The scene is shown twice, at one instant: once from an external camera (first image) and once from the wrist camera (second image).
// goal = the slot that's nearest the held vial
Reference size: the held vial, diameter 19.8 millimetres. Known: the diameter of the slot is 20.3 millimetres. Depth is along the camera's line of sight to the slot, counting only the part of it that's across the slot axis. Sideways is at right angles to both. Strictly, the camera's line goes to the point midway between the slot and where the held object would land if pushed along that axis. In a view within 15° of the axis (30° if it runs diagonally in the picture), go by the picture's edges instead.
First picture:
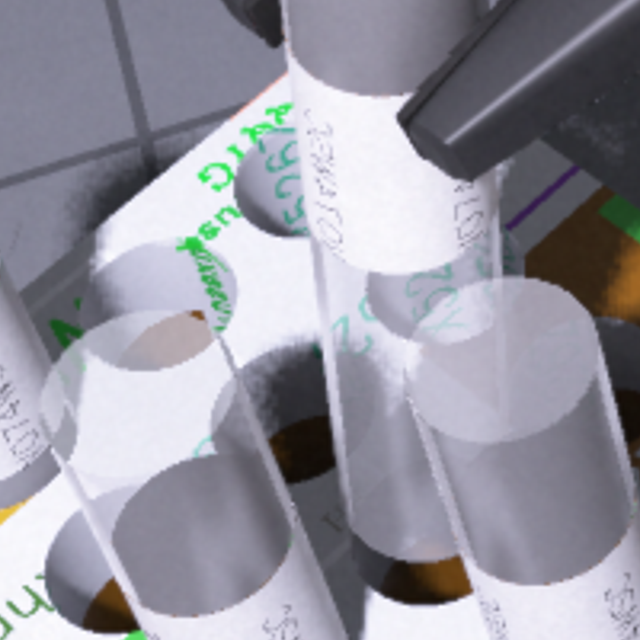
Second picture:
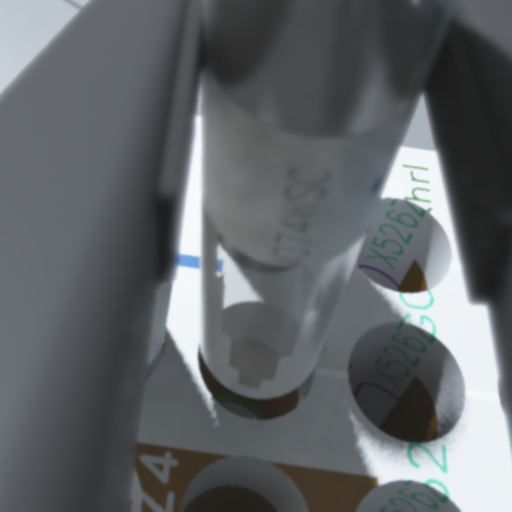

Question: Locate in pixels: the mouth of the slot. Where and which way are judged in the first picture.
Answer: (435, 530)

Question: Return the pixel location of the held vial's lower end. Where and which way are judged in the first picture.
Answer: (426, 492)

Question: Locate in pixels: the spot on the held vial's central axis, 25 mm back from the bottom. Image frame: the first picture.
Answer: (416, 366)

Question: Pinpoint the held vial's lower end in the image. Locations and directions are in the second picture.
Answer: (259, 335)

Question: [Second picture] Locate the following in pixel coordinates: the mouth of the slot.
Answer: (256, 357)

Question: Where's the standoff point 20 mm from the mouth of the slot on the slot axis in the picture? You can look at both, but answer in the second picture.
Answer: (275, 305)

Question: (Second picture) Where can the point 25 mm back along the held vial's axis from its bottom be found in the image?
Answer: (270, 279)

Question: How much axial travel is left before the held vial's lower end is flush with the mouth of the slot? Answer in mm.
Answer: 9.0 mm

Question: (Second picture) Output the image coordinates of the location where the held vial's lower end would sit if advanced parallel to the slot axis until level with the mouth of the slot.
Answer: (251, 357)

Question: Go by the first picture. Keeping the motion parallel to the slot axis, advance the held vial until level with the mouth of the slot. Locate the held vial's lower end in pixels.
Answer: (440, 533)

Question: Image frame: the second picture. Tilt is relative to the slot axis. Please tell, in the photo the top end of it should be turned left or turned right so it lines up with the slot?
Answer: right

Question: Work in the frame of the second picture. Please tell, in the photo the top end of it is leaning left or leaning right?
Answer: left

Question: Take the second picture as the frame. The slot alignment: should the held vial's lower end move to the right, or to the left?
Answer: right

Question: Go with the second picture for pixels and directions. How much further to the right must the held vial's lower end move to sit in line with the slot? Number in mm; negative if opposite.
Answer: 0.8

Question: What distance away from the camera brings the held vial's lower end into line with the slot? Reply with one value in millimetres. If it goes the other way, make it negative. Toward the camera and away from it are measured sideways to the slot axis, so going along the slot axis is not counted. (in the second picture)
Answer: 0.3

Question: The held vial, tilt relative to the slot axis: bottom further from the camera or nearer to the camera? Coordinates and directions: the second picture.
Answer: further

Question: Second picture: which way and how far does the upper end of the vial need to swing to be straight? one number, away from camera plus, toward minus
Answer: +7°
